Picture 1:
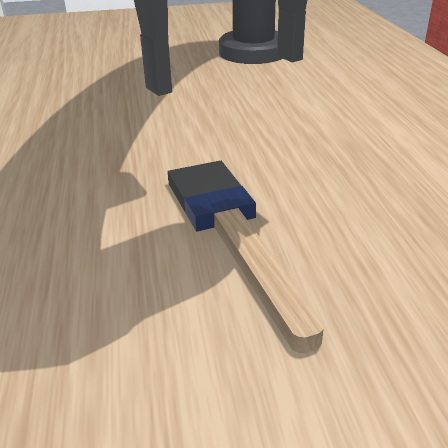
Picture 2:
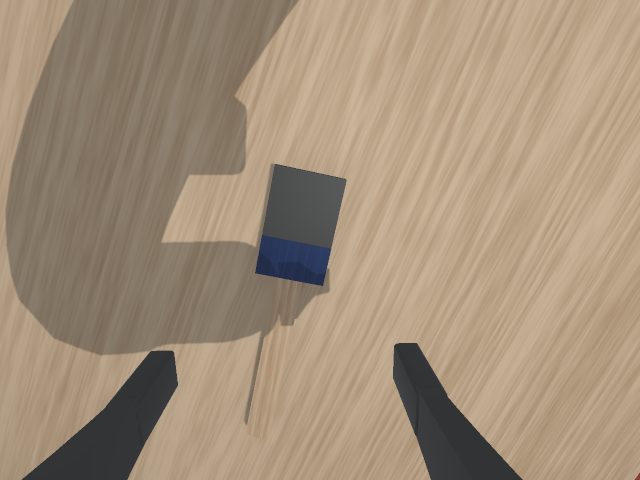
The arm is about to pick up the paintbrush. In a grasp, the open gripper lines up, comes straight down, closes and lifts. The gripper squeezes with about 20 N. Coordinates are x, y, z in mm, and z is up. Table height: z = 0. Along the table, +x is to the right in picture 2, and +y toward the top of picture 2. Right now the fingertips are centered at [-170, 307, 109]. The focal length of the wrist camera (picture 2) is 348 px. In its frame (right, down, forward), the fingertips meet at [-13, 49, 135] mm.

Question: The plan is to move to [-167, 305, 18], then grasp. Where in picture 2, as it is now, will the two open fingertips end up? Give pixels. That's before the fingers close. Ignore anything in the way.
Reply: [233, 287] and [363, 284]

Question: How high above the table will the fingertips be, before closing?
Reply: 18 mm

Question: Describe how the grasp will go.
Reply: The fingers miss it, and close on air.

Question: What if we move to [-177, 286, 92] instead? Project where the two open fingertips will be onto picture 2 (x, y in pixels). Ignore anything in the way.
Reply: [178, 388] and [365, 381]

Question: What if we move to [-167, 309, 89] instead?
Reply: [200, 335] and [389, 330]

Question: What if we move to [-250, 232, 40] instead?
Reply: [97, 412] and [234, 407]

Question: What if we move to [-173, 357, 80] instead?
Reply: [183, 225] and [376, 221]

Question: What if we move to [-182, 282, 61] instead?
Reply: [191, 358] and [348, 353]

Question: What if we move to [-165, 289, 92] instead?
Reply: [205, 380] and [392, 374]

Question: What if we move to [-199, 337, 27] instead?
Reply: [171, 241] and [313, 238]

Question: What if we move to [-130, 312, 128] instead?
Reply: [276, 386] and [523, 377]
